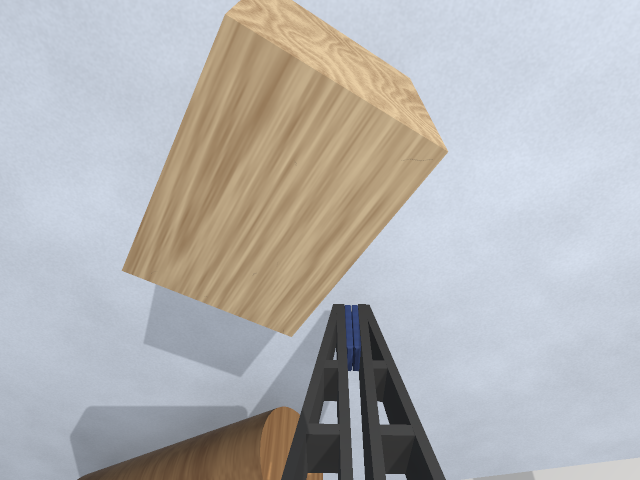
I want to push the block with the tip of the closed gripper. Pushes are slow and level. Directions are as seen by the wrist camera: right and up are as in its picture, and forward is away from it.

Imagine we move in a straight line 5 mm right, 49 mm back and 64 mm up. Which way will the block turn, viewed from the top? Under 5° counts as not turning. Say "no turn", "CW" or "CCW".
CCW

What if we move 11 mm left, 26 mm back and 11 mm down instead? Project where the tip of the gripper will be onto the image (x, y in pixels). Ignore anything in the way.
[316, 376]
